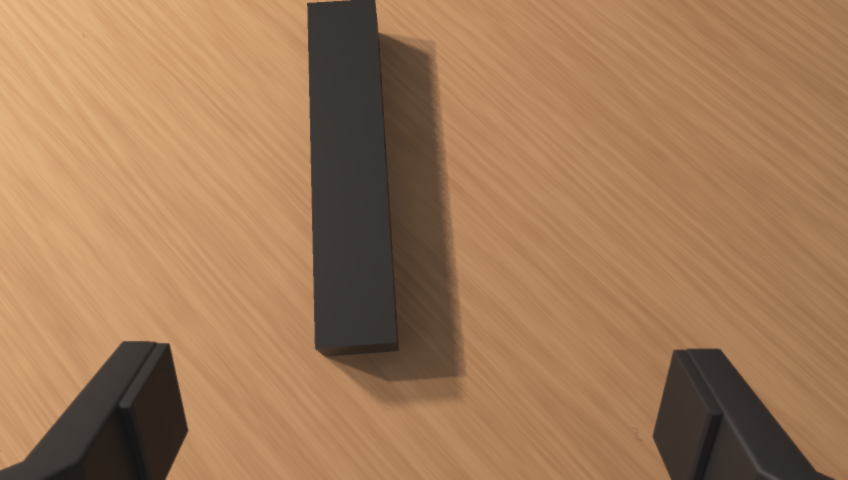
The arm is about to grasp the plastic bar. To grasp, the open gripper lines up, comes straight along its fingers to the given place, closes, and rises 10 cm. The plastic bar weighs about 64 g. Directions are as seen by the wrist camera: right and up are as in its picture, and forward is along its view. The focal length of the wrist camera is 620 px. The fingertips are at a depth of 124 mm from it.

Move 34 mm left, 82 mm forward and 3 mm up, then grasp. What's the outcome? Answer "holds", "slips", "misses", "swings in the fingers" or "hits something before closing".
holds
